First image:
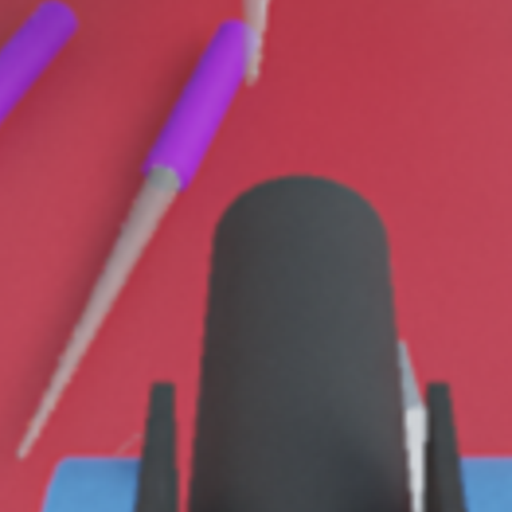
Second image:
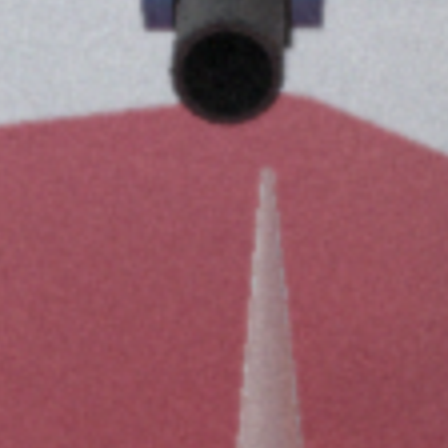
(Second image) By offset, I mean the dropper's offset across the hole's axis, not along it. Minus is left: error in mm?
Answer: 4.4 mm
